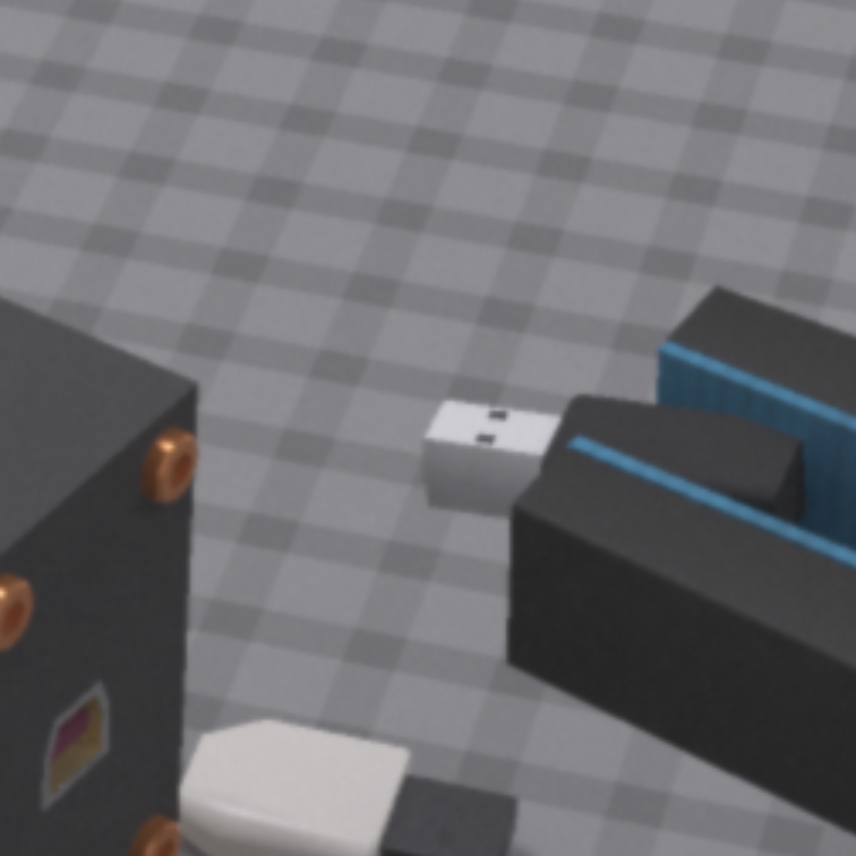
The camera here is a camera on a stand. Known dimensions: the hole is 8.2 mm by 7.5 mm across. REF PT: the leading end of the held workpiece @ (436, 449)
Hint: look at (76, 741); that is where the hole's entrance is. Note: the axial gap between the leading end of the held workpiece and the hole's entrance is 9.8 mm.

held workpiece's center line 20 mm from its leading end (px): (645, 480)
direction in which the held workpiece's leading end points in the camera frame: [-0.89, -0.13, 0.44]
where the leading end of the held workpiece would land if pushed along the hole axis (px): (346, 410)
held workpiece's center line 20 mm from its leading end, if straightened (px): (625, 530)
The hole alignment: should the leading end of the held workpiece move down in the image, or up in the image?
down
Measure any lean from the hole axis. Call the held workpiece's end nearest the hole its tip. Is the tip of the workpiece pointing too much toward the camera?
Yes
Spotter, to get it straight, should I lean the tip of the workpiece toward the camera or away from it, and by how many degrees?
Away from the camera, 4°
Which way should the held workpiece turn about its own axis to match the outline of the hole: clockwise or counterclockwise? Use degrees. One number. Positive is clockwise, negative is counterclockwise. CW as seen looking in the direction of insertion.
5
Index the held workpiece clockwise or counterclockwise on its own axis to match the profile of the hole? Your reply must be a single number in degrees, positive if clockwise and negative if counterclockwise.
5
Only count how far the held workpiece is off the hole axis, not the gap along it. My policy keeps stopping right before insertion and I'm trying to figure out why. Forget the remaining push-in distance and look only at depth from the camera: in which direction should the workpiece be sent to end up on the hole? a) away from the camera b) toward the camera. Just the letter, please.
b
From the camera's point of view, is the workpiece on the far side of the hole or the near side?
The far side
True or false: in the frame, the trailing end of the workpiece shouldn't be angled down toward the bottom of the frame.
False
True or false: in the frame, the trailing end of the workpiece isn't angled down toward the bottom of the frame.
True
